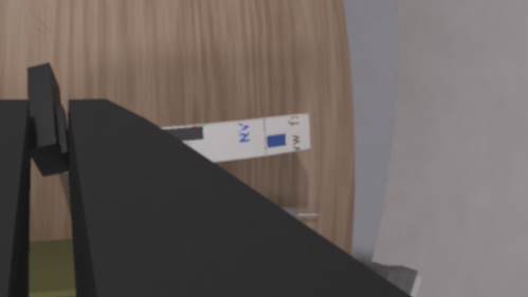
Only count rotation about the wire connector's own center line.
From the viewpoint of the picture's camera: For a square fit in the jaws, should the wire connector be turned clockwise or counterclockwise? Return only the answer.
Clockwise
